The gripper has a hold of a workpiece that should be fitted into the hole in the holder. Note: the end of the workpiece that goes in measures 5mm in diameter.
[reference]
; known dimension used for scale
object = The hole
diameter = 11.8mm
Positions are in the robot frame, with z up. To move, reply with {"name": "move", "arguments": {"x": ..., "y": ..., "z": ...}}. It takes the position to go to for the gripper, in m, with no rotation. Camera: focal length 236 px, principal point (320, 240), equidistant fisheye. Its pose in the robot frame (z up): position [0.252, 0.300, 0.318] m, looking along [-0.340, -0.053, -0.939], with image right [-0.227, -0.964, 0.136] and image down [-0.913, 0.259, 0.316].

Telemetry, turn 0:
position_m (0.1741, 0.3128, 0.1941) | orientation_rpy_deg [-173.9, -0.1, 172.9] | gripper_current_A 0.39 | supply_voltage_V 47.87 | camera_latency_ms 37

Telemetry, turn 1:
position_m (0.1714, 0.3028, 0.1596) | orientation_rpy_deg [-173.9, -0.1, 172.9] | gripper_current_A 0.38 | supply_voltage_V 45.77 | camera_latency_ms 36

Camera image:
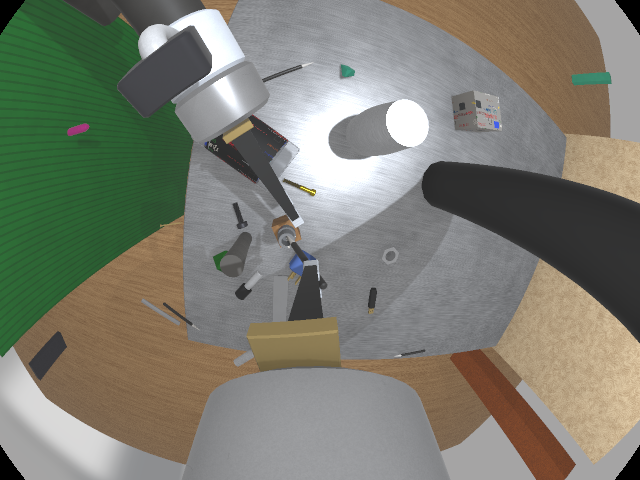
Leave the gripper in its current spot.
{"name": "move", "arguments": {"x": 0.1714, "y": 0.3028, "z": 0.1596}}
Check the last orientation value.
[-173.9, -0.1, 172.9]
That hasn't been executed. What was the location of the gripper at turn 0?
(0.1741, 0.3128, 0.1941)
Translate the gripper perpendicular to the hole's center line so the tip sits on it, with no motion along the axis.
{"name": "move", "arguments": {"x": 0.1557, "y": 0.3081, "z": 0.1596}}
